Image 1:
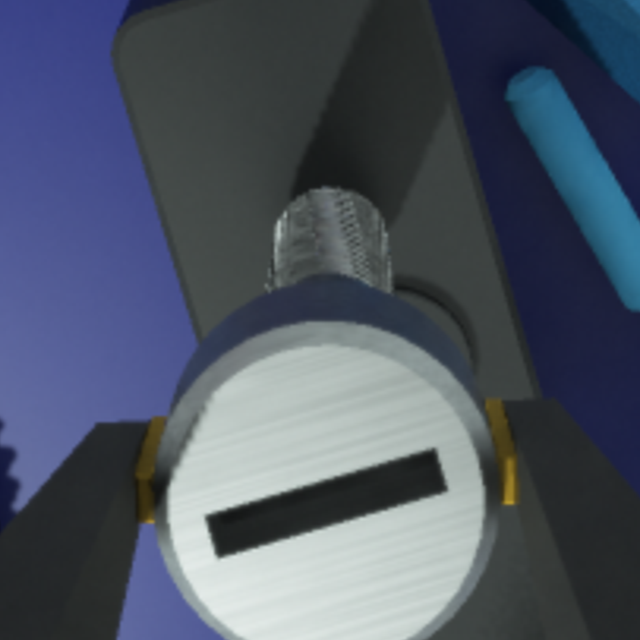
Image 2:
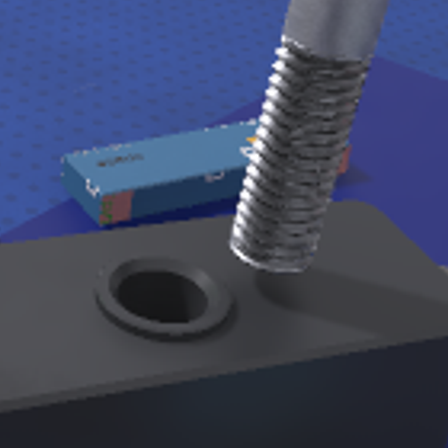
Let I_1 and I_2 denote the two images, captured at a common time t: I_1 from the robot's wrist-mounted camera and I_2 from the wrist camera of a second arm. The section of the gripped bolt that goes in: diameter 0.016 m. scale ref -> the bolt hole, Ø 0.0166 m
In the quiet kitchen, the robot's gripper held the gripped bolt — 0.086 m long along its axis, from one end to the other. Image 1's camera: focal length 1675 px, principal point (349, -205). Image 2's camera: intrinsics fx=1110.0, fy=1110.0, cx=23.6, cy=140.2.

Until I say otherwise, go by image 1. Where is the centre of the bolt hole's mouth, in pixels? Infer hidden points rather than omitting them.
(387, 376)
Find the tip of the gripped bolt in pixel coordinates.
(330, 241)
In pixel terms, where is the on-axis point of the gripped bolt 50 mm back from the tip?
(328, 364)
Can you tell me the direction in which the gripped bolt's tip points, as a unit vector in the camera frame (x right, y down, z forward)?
[-0.01, 0.00, 1.00]
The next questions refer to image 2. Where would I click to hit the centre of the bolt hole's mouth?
(163, 288)
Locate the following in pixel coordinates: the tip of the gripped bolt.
(269, 252)
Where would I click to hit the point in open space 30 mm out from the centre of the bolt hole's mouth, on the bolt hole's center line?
(184, 144)
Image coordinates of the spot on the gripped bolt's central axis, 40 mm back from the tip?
(324, 55)
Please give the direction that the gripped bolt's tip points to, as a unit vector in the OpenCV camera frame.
[-0.14, 0.89, 0.44]
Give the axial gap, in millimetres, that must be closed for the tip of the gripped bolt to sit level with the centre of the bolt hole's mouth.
3.2 mm
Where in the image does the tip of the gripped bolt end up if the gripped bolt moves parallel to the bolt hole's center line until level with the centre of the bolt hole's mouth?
(266, 266)
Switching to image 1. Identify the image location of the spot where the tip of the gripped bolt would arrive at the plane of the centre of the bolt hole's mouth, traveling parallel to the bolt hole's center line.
(330, 233)
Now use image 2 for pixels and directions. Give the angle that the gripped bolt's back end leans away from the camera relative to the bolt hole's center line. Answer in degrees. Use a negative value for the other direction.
4
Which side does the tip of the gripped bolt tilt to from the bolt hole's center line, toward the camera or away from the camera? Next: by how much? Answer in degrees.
Toward, 4 deg
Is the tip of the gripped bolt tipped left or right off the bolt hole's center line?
Left
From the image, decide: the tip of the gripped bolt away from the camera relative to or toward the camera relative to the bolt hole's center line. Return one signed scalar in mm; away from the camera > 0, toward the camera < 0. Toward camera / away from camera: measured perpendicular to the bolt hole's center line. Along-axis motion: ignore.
13.2
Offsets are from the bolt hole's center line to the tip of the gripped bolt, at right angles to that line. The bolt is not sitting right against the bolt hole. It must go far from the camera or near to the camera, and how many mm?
Near to the camera, by 13.2 mm.
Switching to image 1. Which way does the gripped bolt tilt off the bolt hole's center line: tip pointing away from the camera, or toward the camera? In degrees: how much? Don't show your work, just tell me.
Away, 5 deg
